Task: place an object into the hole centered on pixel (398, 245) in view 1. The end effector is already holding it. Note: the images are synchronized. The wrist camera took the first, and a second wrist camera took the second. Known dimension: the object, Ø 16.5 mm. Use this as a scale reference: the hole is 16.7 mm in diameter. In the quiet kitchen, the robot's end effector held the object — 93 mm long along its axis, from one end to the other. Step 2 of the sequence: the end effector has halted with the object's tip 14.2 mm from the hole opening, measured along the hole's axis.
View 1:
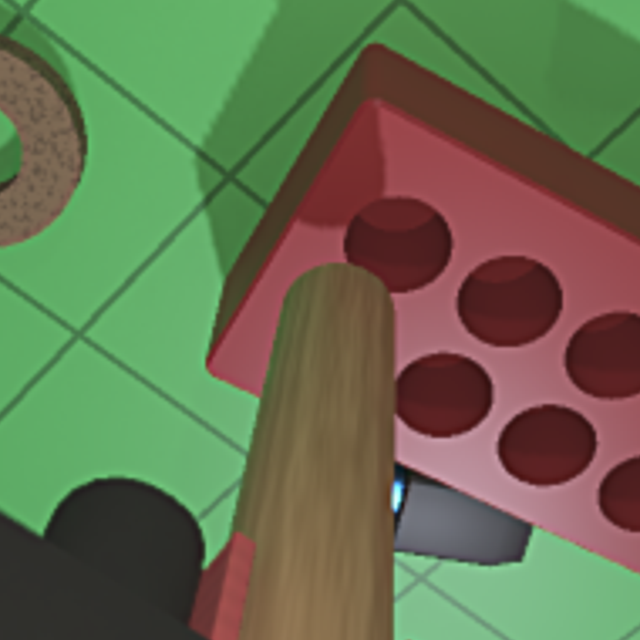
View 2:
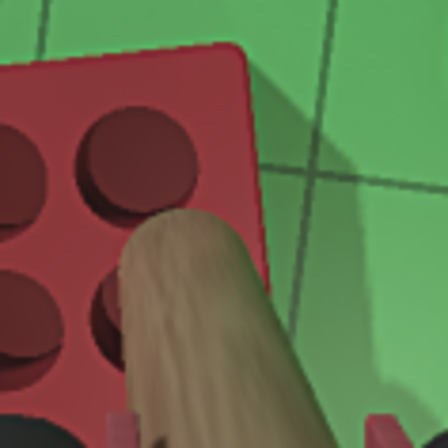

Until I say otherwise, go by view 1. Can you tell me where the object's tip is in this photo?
(338, 316)

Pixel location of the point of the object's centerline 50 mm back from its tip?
(315, 508)

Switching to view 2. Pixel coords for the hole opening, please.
(151, 318)

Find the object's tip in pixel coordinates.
(185, 273)

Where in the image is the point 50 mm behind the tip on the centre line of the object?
(223, 422)

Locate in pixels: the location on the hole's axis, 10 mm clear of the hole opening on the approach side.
(147, 333)

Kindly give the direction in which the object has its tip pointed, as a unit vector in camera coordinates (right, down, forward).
[0.00, -0.13, 0.99]

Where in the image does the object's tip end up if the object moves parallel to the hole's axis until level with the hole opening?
(187, 256)

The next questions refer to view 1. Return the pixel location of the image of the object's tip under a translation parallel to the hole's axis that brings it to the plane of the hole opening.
(341, 268)

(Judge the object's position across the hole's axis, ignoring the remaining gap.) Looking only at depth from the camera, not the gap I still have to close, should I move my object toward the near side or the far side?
Toward the near side.

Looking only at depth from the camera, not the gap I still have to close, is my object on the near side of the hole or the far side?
It's on the far side.

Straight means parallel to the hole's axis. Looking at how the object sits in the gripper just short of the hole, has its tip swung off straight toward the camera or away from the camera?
Its tip has swung 7° away from the camera.

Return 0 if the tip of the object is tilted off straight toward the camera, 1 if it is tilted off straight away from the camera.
1

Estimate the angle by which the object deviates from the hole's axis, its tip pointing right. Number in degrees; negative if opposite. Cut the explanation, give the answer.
+1

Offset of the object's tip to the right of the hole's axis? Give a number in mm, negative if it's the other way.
-8.7

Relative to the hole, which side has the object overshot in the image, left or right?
Left
